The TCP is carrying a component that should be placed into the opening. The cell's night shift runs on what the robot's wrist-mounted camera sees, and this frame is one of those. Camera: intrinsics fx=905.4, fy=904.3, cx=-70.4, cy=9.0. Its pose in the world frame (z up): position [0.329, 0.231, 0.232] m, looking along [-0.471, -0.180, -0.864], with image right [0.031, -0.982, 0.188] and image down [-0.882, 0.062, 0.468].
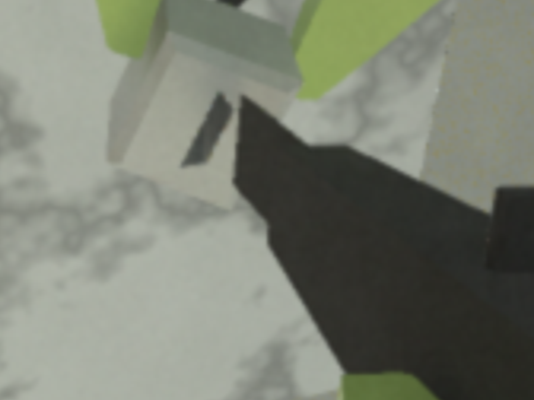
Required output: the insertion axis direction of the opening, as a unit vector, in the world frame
[-0.09, -0.40, -0.91]
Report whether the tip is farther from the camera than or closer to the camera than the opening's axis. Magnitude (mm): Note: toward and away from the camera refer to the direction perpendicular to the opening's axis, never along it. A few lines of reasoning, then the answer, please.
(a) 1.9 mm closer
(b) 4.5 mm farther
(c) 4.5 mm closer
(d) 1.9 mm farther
Tip at [246, 138], opening at [209, 133]
Gap along the axis ≈ 5.6 mm
Pushed straight in, it lands at [241, 117]
Its miss has a component of 12.8 px closer to the camera
Scale that way ≈ 6.79 px/mm
Offset = 12.8 / 6.79 = 1.9 mm
So: a
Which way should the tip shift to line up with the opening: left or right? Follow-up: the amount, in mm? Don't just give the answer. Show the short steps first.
Tip at [246, 138], opening at [209, 133]
Gap along the axis ≈ 5.6 mm
Pushed straight in, it lands at [241, 117]
Its miss has a component of 34.5 px right
Scale that way ≈ 8.01 px/mm
Offset = 34.5 / 8.01 = 4.3 mm
So: left, 4.3 mm
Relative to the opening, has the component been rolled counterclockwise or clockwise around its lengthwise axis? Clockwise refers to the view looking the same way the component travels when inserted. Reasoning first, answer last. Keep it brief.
Across its tip, its midline runs from [242, 180] to [250, 96]
Matched to the opening, that would run from [229, 178] to [263, 98]
So it's rolled about 18° counterclockwise
So: counterclockwise
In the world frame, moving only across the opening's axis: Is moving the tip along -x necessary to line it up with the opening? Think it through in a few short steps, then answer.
Move right ≈ -4.3 mm, along [0.30, -0.88, 0.35]
Move farther from the camera ≈ 1.9 mm, along [-0.95, -0.24, 0.20]
x: -4.3 × 0.3 + 1.9 × -0.95 = -3.1 mm
So: yes
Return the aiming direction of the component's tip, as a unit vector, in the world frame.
[-0.28, -0.16, -0.95]
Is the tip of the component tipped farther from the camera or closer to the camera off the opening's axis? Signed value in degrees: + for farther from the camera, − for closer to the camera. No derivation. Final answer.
6
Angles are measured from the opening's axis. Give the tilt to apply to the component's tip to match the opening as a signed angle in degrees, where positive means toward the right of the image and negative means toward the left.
+16°
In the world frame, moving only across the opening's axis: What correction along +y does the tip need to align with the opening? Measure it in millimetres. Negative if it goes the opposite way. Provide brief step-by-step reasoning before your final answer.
Move right ≈ -4.3 mm, along [0.30, -0.88, 0.35]
Move farther from the camera ≈ 1.9 mm, along [-0.95, -0.24, 0.20]
y: -4.3 × -0.88 + 1.9 × -0.24 = 3.3 mm
So: 3.3
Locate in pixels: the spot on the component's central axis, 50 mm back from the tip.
[513, 388]
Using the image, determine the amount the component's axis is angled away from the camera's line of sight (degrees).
29°
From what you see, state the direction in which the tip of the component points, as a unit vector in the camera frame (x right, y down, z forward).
[-0.03, -0.21, 0.98]
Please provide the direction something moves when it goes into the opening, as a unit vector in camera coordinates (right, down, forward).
[0.21, -0.37, 0.90]
